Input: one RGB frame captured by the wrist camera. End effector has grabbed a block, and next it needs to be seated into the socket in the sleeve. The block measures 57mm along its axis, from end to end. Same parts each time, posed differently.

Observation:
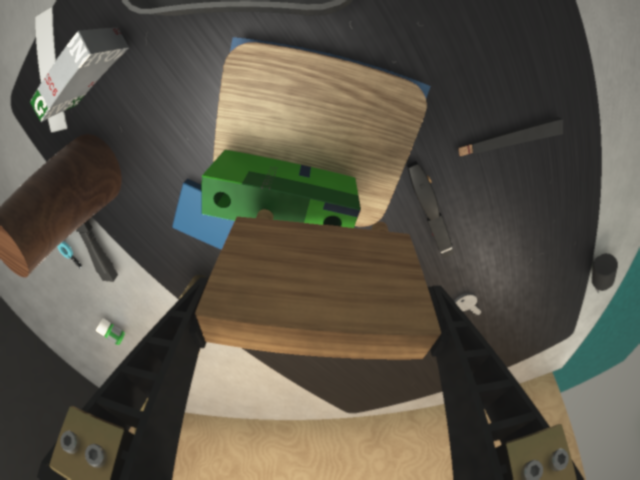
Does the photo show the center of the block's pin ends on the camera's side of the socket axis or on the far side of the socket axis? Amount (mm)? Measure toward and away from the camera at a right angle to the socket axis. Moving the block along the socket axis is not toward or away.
0.2 mm to the far side
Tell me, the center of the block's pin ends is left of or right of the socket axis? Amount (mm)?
19.2 mm right
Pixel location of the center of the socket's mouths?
x=276, y=211

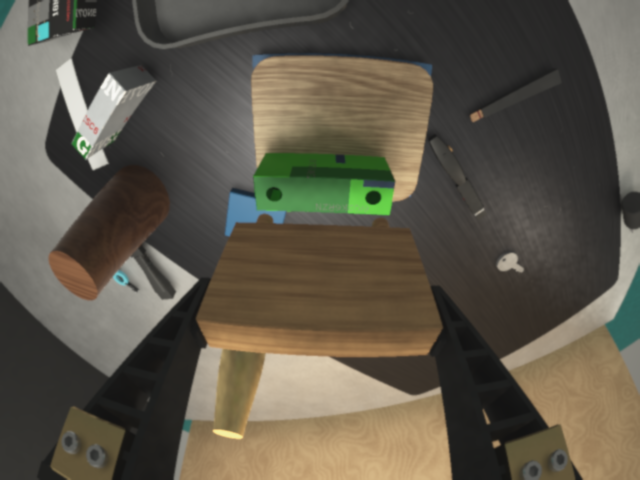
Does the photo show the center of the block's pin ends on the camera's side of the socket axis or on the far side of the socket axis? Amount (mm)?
0.0 mm
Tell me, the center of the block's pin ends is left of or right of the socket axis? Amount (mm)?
0.0 mm
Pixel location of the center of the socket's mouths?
x=323, y=195

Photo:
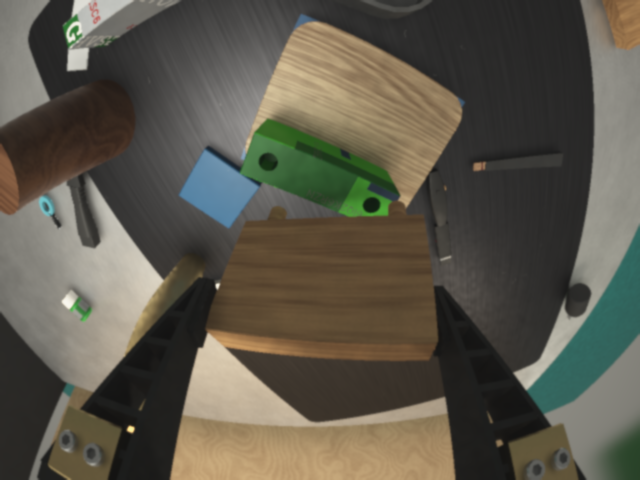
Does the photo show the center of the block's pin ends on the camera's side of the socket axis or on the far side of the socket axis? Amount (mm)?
6.6 mm to the far side
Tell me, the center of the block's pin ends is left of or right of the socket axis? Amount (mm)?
5.0 mm right
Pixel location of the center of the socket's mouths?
x=321, y=183

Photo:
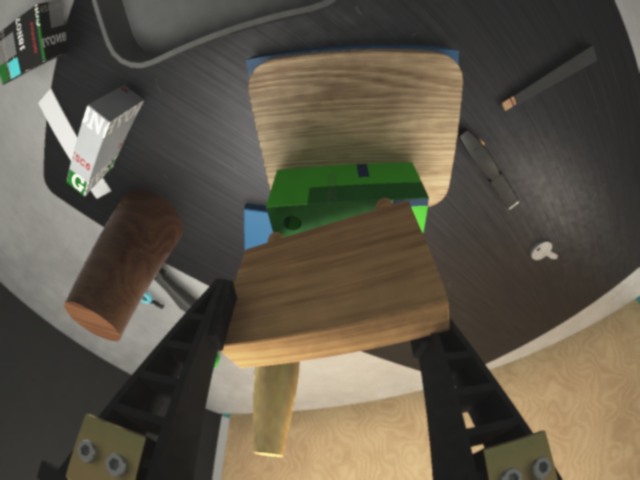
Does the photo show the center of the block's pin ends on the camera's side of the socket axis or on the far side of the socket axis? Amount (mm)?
0.8 mm to the camera's side
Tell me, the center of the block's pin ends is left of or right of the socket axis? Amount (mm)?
8.3 mm left
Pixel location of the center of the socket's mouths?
x=348, y=220

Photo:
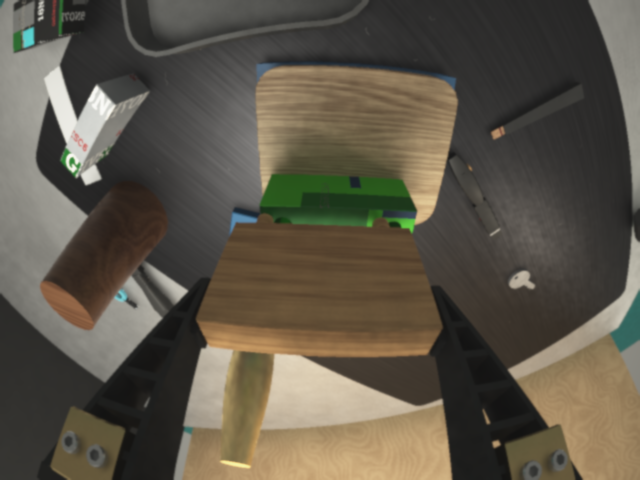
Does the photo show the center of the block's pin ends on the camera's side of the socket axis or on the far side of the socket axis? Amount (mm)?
4.5 mm to the camera's side
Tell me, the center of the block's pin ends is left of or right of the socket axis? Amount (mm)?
6.4 mm left
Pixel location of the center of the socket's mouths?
x=338, y=226

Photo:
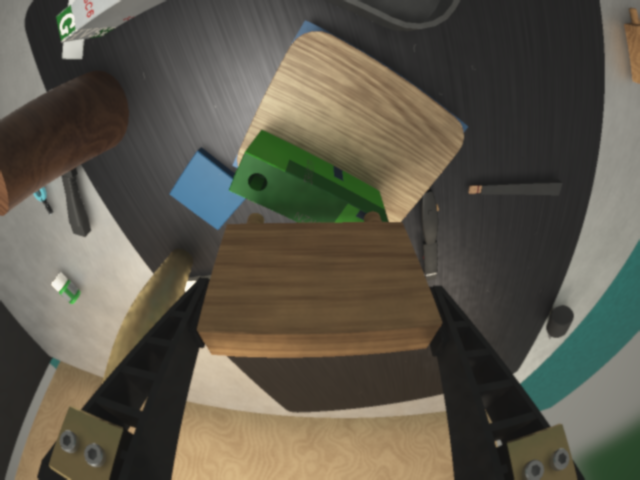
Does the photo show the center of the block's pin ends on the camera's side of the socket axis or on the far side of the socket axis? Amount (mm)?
3.3 mm to the far side
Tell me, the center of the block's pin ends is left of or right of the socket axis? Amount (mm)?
1.9 mm right
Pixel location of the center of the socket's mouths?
x=310, y=207

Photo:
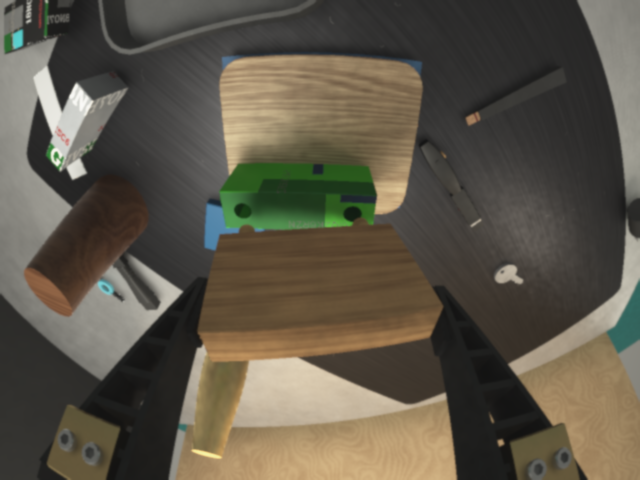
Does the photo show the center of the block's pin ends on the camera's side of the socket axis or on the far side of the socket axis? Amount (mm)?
3.0 mm to the far side
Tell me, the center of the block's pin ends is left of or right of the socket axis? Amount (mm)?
4.0 mm right
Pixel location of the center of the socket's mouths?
x=296, y=212

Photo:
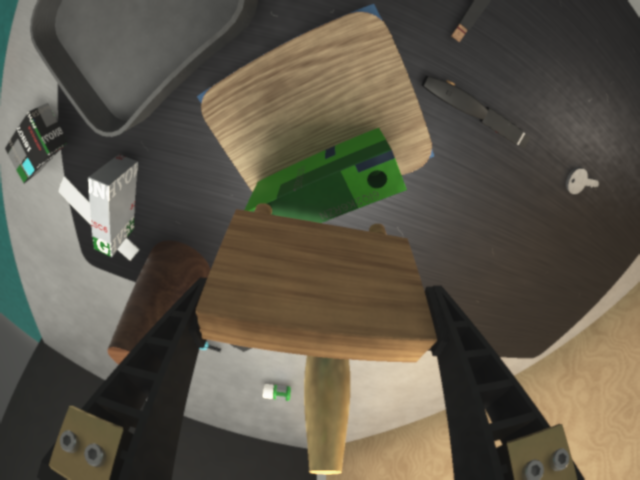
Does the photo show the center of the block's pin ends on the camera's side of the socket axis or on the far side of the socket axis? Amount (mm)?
6.6 mm to the far side
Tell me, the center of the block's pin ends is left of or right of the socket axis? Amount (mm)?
0.0 mm
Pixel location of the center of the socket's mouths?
x=322, y=201
